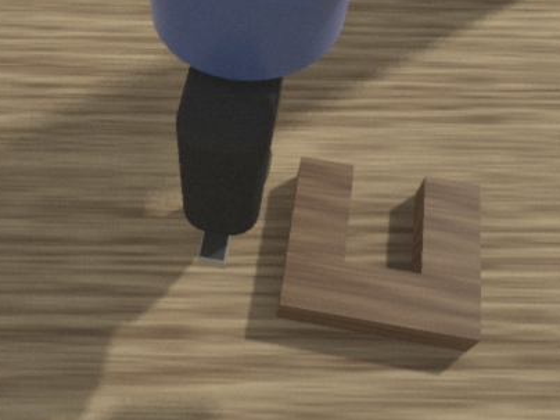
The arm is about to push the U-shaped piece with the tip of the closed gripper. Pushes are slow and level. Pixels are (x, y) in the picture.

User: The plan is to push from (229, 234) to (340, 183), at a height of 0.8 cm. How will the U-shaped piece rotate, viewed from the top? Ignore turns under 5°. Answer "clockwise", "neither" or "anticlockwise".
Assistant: clockwise
